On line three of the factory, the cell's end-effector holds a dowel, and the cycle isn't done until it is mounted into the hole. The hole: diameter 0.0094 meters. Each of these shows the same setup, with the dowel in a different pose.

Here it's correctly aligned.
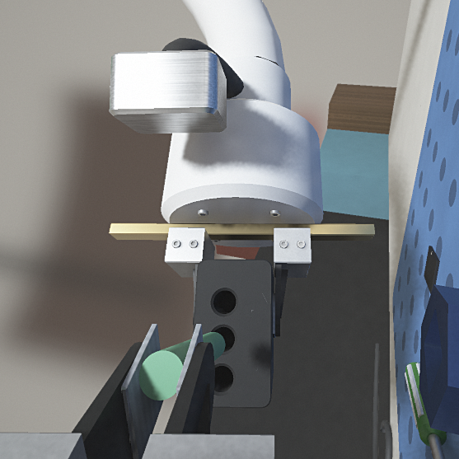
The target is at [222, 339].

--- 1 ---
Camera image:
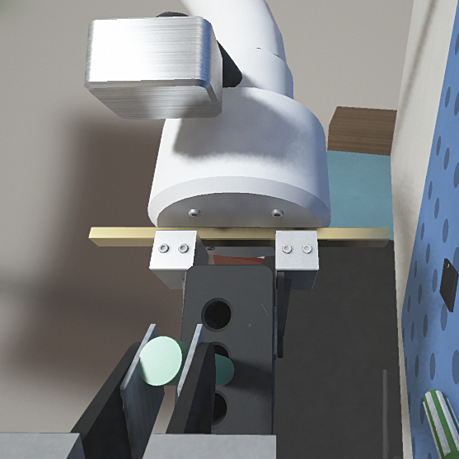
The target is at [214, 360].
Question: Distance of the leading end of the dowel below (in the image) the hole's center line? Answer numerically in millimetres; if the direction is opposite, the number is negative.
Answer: 3

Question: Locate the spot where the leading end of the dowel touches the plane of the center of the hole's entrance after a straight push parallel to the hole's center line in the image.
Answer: [221, 370]

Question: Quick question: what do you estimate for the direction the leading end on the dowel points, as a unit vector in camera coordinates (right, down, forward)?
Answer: [0.08, 0.47, 0.88]

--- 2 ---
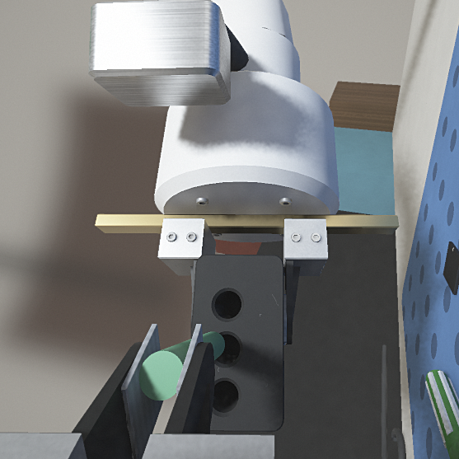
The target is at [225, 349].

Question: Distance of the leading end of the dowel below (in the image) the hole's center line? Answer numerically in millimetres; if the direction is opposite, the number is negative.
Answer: -1

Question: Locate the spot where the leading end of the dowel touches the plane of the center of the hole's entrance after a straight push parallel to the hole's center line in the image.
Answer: [212, 345]

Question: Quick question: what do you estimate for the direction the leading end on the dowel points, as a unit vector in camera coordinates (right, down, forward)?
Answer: [0.01, 0.30, 0.95]

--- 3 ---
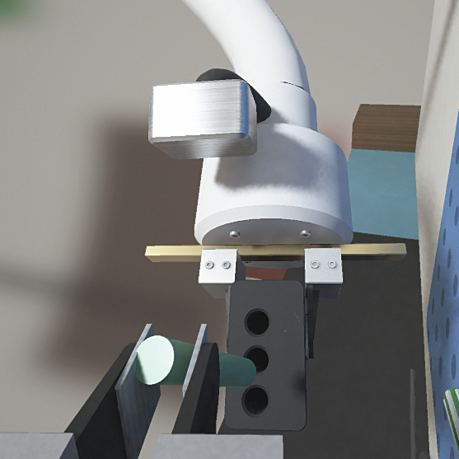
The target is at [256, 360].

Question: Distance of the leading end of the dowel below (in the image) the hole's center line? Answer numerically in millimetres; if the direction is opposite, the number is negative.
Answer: 2

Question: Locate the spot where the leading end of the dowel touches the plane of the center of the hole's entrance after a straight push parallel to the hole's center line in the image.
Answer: [255, 364]

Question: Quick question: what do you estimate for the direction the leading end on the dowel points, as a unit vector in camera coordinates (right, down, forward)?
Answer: [0.23, 0.47, 0.85]

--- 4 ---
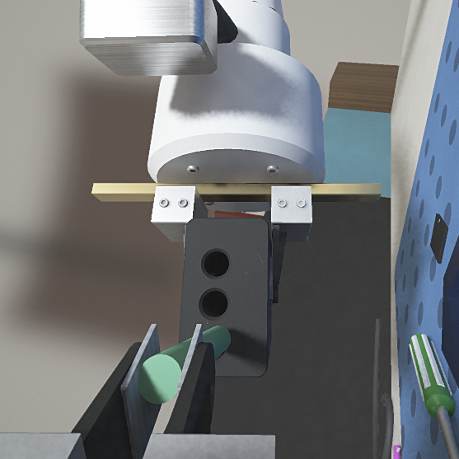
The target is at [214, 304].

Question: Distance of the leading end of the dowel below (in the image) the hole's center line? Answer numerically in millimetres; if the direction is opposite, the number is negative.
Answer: 11

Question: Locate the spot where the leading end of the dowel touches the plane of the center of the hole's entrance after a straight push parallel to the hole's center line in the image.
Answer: [220, 337]

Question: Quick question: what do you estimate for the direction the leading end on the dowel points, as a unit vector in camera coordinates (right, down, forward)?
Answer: [0.05, 0.26, 0.96]

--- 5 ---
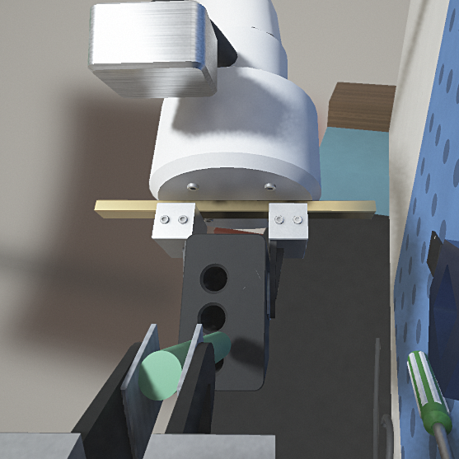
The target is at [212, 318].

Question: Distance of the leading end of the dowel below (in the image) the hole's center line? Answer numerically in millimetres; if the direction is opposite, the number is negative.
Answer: 8

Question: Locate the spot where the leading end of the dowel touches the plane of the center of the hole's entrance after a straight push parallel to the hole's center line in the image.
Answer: [222, 342]

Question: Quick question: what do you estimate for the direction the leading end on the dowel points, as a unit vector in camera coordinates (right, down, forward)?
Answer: [0.05, 0.30, 0.95]

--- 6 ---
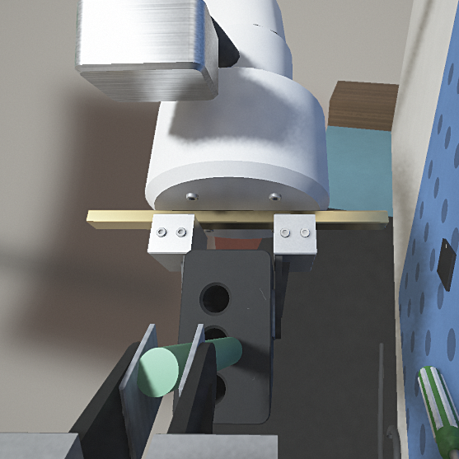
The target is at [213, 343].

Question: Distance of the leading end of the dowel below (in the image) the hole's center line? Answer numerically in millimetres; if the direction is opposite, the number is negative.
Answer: 2

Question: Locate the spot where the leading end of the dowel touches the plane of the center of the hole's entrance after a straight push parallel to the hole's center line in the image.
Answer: [230, 350]

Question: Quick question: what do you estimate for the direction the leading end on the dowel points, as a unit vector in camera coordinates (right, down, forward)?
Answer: [0.13, 0.34, 0.93]

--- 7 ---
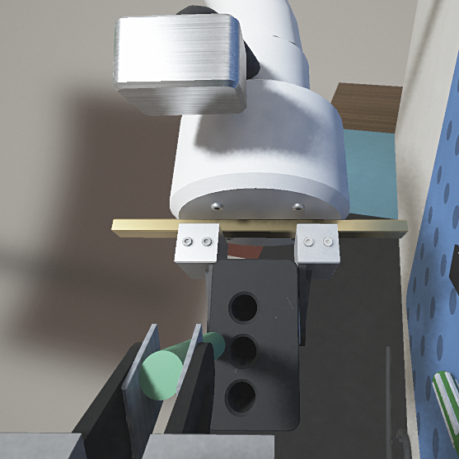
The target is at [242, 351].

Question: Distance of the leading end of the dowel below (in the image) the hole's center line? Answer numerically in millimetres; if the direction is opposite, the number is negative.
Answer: -2

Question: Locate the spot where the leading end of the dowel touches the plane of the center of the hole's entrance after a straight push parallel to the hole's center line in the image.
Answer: [214, 344]

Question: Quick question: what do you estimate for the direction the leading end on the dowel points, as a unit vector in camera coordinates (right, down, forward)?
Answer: [0.01, 0.31, 0.95]
